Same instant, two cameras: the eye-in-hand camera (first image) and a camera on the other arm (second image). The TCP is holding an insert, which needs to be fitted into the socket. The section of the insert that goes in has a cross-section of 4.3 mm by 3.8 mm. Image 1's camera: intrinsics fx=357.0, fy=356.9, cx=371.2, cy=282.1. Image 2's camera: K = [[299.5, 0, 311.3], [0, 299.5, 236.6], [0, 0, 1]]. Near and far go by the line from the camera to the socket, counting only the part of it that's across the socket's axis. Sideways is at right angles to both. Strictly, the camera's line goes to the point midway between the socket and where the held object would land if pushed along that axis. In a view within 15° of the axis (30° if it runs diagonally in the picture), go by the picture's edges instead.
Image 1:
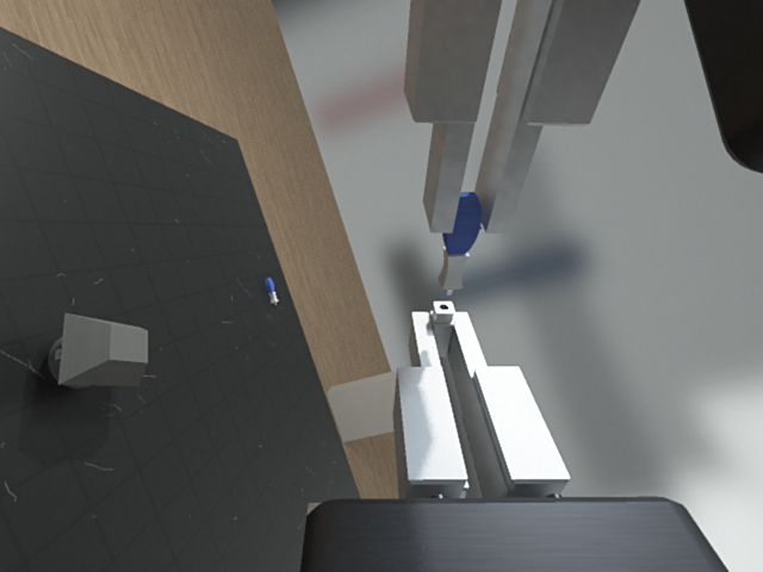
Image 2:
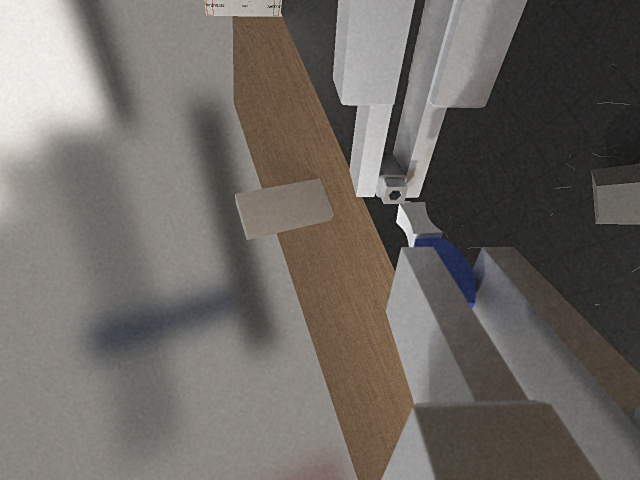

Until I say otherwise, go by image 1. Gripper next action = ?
Roll the insert 5° clockwise, as seen from its back end. Shift the insert 0.05 cm to the left and 0.34 cm away from the viewer. Then slide it straight in.
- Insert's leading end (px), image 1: [447, 293]
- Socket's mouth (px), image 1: [444, 307]
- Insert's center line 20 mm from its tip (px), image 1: [455, 255]
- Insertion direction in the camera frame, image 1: [-0.02, 0.81, 0.59]
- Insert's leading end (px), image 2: [406, 204]
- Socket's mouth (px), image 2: [395, 195]
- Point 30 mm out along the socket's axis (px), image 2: [417, 244]
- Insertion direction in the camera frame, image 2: [-0.03, -0.64, 0.77]
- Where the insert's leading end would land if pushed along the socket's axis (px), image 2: [398, 188]
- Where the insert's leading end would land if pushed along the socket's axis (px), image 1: [444, 311]
